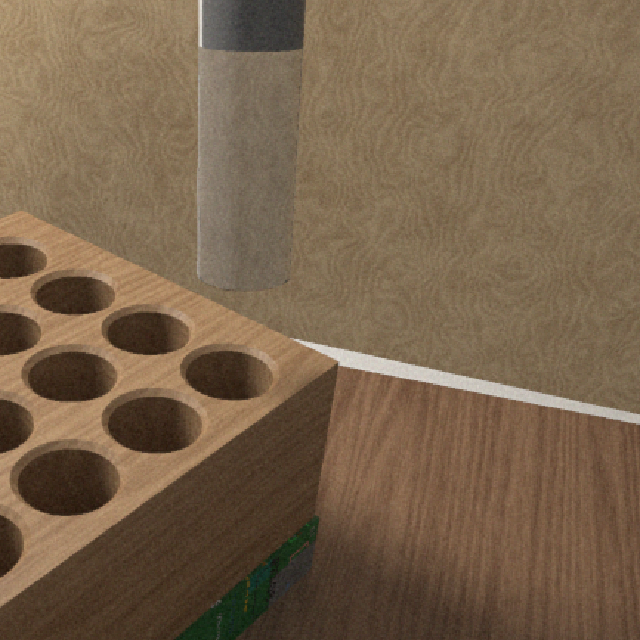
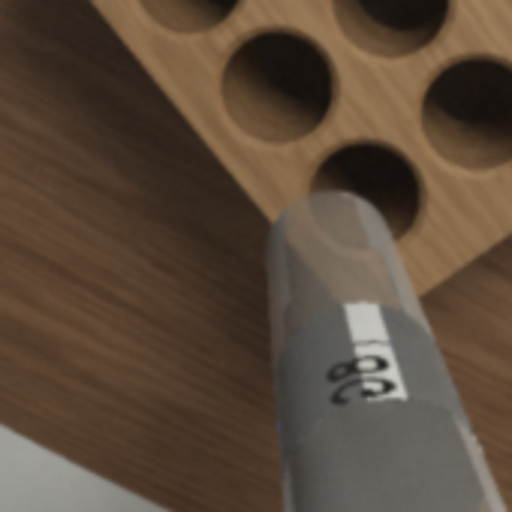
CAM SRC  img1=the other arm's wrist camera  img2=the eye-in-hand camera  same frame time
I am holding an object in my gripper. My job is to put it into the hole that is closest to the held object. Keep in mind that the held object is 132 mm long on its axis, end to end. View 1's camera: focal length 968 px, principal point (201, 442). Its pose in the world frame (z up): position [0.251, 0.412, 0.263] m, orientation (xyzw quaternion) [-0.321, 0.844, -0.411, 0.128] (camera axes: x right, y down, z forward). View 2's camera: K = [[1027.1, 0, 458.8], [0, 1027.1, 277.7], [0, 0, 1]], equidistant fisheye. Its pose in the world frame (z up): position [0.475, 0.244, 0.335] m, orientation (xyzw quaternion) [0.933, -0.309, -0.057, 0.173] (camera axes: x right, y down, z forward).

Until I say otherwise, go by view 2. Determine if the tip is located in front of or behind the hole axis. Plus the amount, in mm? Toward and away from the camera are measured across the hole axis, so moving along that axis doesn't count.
Behind, 2.1 mm

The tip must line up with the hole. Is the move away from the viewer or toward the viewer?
Toward

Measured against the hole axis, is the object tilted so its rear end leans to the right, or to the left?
Right

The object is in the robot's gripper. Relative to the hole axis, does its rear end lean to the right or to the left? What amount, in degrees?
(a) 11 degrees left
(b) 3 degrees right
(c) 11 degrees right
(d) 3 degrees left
c
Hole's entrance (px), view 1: (230, 370)
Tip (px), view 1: (243, 277)
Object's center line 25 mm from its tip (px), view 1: (246, 196)
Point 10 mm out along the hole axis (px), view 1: (231, 345)
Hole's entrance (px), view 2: (364, 199)
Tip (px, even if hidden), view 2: (329, 250)
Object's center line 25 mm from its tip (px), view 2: (338, 291)
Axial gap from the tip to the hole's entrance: 37.8 mm
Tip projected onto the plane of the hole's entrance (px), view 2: (346, 202)
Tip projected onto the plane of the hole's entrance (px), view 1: (235, 378)

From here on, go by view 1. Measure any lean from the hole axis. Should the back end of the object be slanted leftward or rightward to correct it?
It should be slanted rightward.
